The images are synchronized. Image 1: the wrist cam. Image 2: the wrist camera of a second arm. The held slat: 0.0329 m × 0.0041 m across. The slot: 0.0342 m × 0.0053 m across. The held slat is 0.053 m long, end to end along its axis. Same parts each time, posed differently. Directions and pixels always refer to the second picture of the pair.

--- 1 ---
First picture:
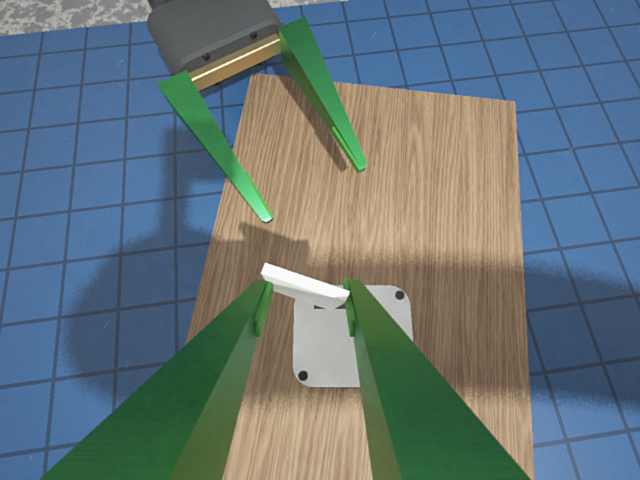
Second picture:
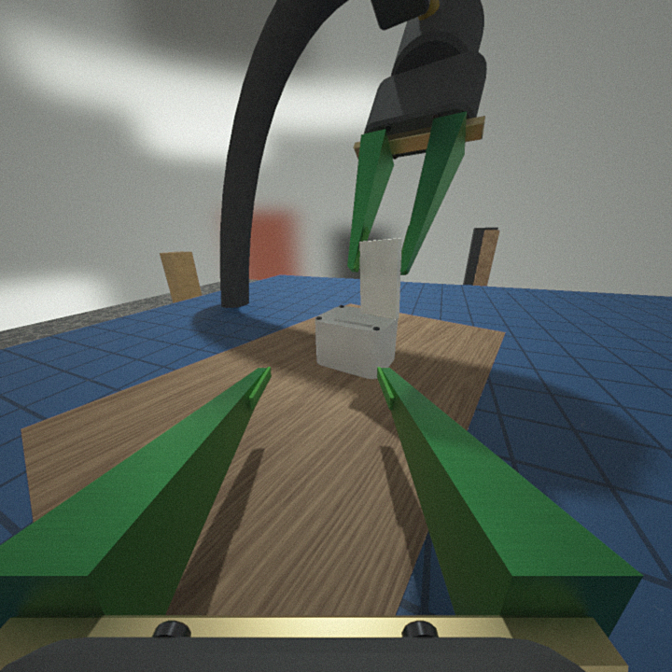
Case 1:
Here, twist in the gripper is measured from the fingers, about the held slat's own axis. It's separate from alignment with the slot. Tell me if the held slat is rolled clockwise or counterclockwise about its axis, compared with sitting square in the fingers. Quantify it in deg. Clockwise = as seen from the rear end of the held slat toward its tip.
clockwise, 18°

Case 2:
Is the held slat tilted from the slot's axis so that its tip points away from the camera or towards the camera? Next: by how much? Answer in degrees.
towards, 4°

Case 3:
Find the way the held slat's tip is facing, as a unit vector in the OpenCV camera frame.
[0.05, 0.94, 0.33]

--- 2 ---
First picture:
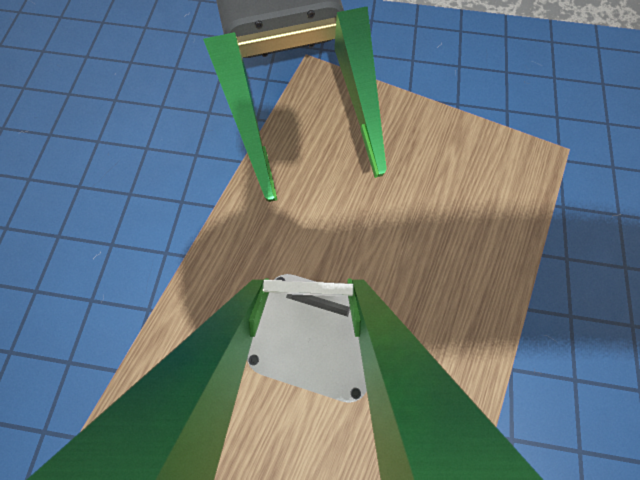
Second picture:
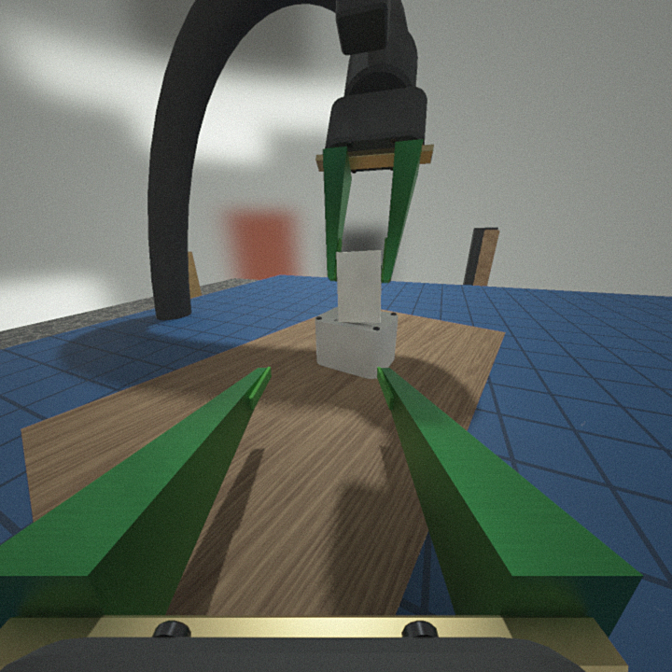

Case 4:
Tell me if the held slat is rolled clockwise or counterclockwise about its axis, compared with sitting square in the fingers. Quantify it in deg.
clockwise, 3°

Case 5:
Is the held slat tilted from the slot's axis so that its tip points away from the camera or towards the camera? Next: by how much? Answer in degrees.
towards, 8°

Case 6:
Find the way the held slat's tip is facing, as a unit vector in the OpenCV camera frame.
[0.03, 0.96, 0.26]

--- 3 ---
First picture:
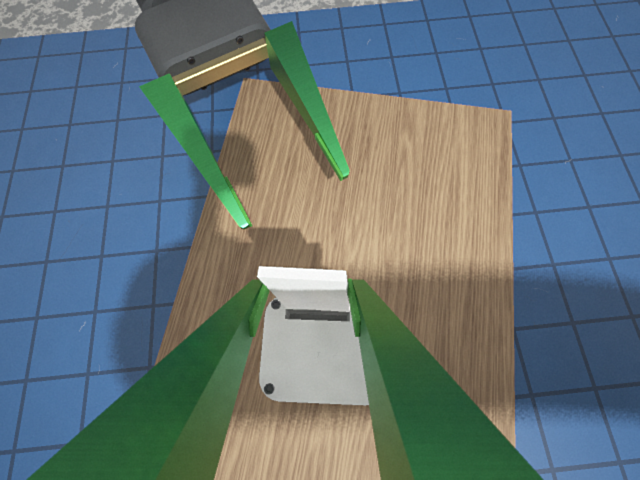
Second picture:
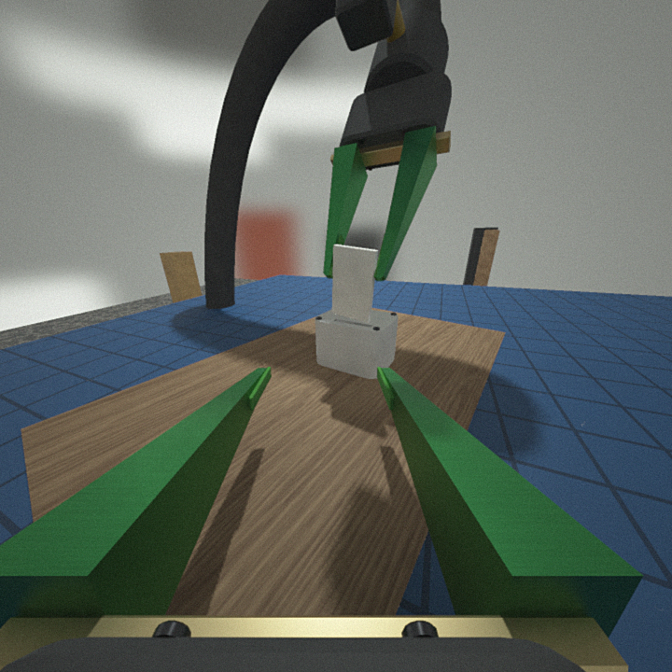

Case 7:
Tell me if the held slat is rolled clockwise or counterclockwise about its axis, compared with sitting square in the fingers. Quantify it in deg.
clockwise, 5°

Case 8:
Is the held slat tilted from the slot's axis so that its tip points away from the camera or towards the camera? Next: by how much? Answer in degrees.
away, 7°

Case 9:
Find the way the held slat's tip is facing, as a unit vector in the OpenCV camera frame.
[-0.02, 0.86, 0.51]

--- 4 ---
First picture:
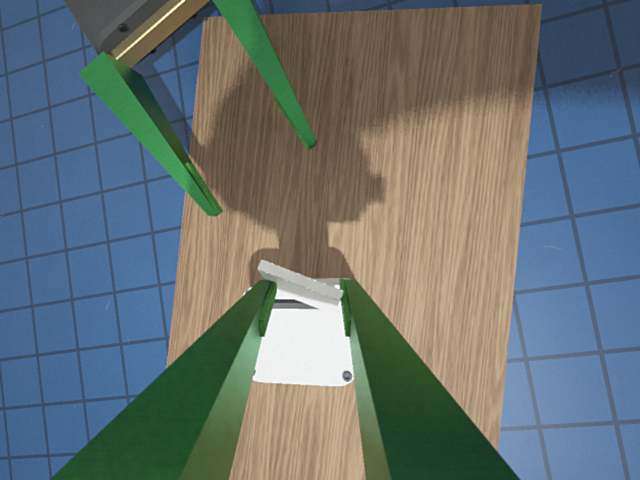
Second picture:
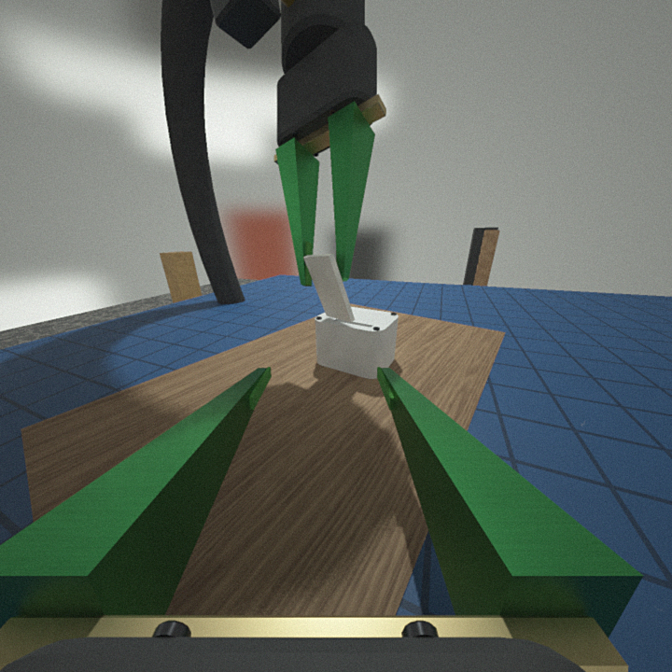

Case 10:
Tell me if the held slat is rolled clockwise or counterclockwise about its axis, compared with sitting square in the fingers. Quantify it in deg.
clockwise, 21°

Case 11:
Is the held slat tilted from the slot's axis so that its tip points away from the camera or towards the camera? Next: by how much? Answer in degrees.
away, 9°

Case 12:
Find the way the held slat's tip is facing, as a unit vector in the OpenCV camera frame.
[0.32, 0.81, 0.49]
